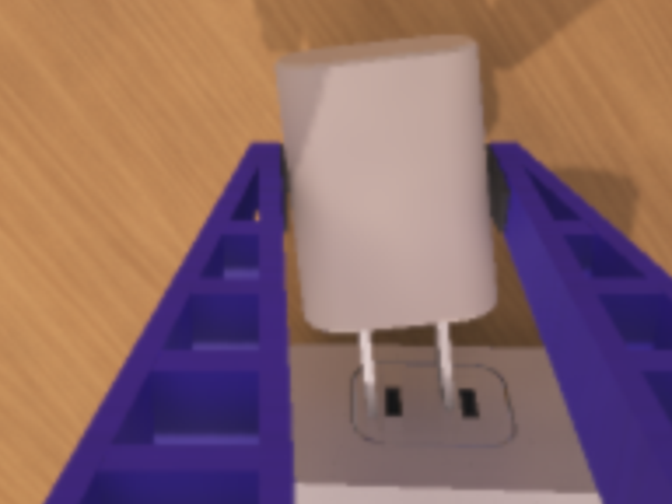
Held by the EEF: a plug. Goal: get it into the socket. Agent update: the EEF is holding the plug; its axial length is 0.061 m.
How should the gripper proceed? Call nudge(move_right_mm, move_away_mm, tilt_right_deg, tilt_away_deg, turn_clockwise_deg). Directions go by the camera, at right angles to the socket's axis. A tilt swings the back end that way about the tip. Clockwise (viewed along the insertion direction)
nudge(3.6, 2.8, 6, -9, 5)

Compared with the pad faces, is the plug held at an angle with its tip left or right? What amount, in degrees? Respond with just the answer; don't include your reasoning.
right, 7 deg

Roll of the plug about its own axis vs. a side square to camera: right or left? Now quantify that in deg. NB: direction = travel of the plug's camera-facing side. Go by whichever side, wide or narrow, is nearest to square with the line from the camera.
right, 5 deg
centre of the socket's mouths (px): [430, 402]
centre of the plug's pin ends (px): [409, 405]
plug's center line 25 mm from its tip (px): [395, 265]
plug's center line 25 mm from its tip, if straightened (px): [411, 276]
